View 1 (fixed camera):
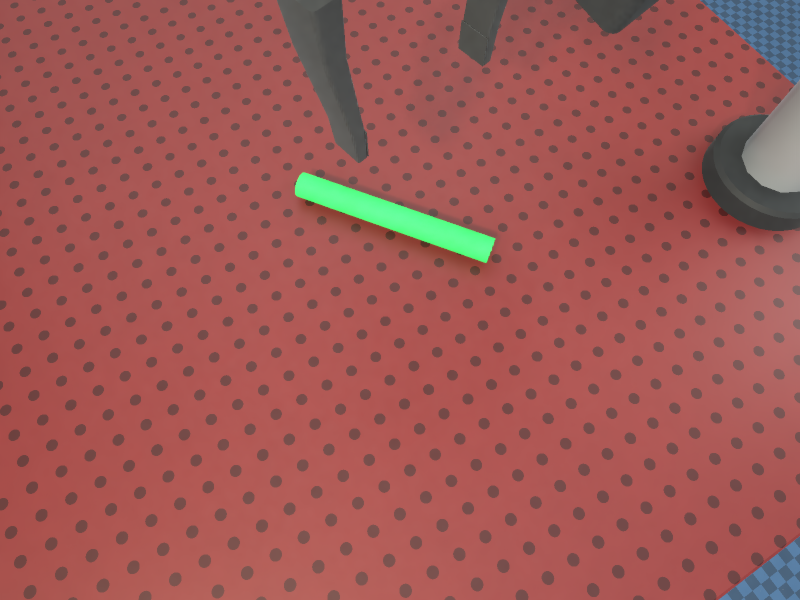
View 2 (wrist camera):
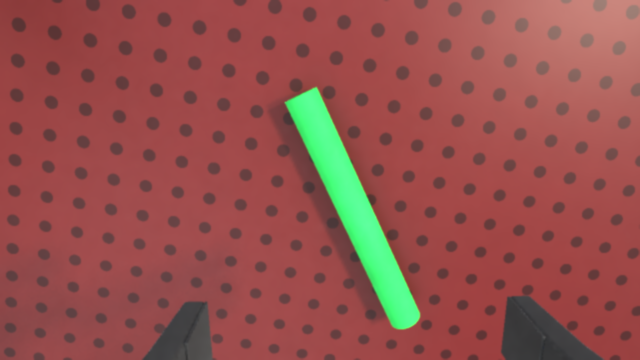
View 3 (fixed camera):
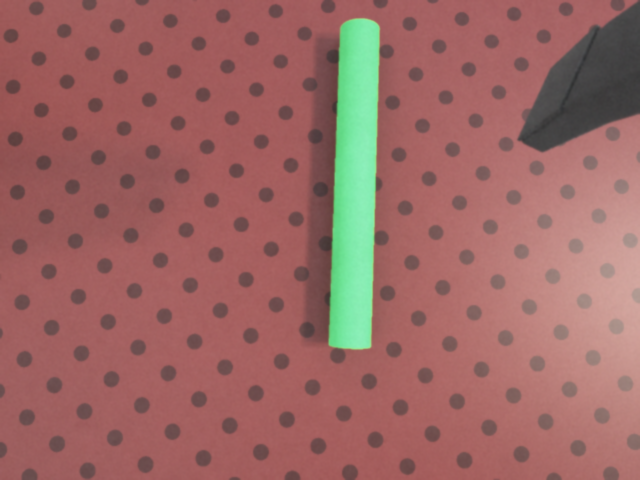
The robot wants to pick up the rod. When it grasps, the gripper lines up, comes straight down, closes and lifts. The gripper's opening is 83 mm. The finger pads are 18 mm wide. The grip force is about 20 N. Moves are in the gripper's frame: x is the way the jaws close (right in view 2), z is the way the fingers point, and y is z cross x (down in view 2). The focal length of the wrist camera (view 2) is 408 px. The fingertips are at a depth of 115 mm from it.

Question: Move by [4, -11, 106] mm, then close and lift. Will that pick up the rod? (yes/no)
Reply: no

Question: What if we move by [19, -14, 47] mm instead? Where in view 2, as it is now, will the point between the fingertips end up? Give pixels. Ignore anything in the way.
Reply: [395, 221]

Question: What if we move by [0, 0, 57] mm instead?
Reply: [343, 245]

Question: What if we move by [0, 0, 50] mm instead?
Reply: [344, 252]

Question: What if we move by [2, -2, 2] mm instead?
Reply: [364, 316]

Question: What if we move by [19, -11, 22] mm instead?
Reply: [410, 258]

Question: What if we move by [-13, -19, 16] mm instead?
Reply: [309, 244]
